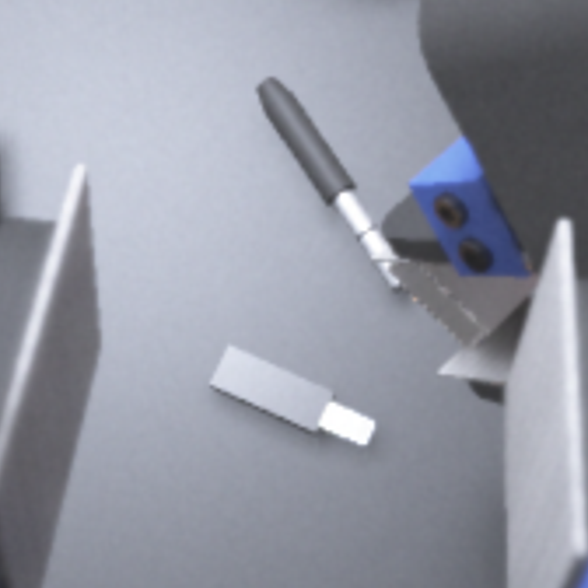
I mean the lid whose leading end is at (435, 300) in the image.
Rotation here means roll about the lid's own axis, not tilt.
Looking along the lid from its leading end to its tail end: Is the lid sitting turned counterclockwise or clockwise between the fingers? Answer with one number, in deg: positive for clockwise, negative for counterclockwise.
-30
